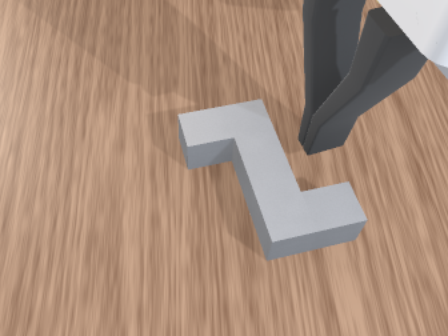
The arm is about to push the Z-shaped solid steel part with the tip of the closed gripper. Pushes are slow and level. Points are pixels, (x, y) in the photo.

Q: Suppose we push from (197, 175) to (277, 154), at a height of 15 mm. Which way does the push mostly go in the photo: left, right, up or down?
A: right

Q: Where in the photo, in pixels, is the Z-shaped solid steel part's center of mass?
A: (263, 175)

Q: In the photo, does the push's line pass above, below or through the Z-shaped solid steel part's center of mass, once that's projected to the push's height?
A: Above it

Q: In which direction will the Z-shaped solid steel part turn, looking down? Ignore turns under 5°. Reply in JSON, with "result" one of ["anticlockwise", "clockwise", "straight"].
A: {"result": "clockwise"}
